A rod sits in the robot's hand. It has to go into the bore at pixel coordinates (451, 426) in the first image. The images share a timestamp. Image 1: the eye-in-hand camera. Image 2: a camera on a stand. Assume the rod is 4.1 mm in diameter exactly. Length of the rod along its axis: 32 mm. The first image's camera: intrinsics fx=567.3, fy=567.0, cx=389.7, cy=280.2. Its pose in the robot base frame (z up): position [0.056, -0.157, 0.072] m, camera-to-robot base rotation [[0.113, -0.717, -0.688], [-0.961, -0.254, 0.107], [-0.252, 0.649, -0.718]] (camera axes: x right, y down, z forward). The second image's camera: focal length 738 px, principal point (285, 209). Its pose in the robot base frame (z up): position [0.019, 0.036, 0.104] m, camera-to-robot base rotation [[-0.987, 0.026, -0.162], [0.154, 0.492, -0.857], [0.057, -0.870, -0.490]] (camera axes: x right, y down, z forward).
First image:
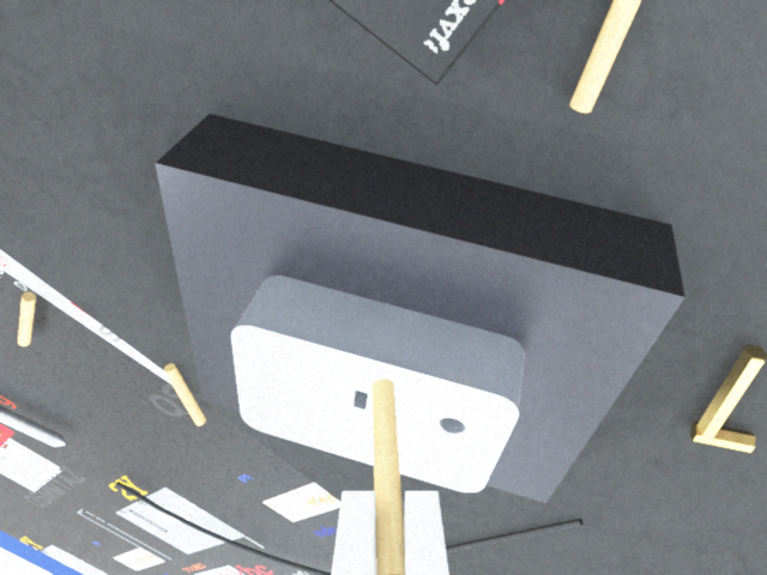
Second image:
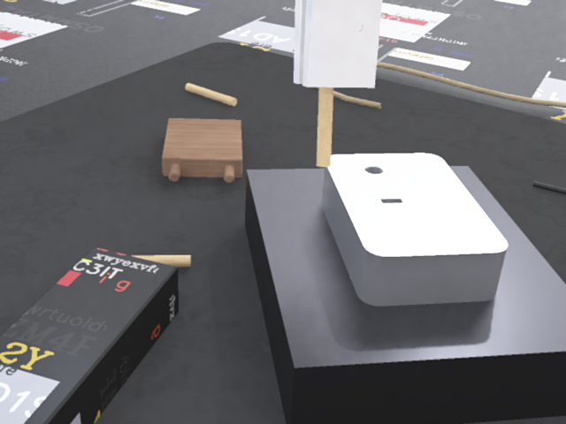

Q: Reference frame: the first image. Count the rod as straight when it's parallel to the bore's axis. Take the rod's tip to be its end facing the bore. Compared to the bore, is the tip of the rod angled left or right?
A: Left.

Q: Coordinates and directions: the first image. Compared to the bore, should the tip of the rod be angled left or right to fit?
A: Right.

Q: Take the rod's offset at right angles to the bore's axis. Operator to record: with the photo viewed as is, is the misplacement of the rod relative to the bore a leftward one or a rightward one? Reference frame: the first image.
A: Leftward

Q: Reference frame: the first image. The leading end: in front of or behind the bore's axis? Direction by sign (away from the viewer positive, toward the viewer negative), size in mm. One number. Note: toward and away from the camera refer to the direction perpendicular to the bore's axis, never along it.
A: -19.9

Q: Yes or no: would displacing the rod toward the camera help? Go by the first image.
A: No

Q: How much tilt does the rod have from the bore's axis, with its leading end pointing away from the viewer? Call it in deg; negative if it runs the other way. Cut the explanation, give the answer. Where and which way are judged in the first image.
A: -1
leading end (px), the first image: (382, 385)
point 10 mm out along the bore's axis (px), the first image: (443, 468)
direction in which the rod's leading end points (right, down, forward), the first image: [-0.05, -0.71, 0.70]
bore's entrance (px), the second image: (374, 170)
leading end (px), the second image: (323, 165)
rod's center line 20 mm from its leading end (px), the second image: (326, 95)
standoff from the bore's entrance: 9.1 mm
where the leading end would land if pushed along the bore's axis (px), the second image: (320, 193)
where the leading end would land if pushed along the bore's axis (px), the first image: (395, 347)

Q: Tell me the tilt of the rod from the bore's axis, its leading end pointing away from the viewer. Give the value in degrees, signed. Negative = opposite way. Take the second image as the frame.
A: -17
